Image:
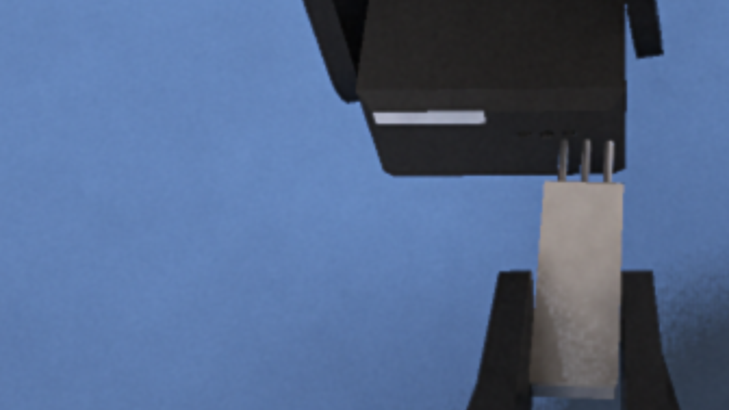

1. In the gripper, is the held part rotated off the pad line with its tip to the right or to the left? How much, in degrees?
2 degrees right

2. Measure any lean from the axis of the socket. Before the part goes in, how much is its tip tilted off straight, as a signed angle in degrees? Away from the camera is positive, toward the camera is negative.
+2°

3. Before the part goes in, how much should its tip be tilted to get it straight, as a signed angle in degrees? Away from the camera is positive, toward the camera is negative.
-2°

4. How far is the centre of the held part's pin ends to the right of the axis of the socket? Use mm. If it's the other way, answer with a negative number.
4.5

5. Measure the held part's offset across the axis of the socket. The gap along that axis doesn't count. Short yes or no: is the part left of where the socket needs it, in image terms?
No

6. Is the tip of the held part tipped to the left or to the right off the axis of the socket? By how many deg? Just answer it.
2 degrees right

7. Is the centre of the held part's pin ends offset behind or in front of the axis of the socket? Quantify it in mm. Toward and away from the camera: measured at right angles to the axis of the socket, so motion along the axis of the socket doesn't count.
0.2 mm behind

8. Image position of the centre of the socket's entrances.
(546, 134)

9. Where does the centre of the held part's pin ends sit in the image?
(586, 142)

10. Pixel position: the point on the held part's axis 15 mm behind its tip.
(580, 262)

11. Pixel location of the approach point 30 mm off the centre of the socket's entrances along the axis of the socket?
(538, 396)

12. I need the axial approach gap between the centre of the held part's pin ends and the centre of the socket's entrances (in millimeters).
0.9

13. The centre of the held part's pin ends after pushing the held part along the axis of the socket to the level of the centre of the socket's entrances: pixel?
(586, 135)

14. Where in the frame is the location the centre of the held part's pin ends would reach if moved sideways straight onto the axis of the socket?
(546, 140)

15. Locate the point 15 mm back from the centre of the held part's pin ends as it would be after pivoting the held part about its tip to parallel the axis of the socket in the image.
(585, 264)
